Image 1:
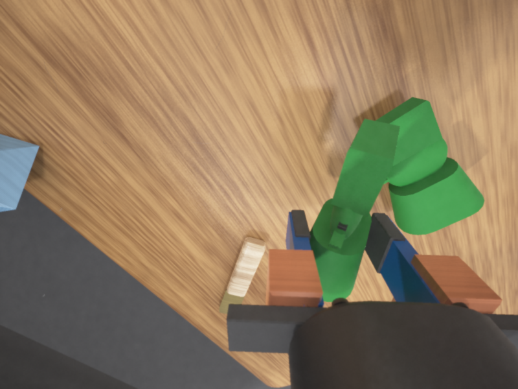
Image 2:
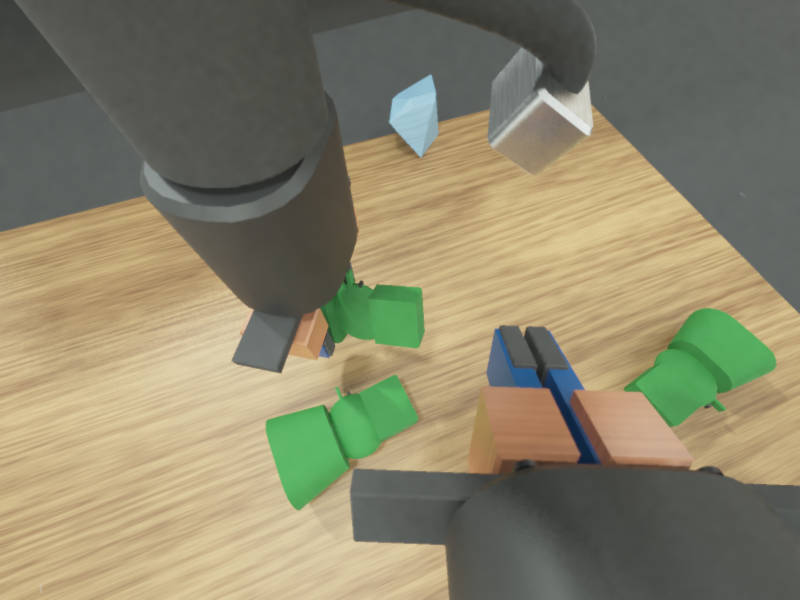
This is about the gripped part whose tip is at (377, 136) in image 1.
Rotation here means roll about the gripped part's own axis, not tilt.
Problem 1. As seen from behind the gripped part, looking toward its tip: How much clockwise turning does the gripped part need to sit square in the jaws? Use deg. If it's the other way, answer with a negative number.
27
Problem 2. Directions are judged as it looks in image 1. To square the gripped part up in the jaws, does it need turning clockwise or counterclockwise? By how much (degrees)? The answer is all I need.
27 degrees counterclockwise
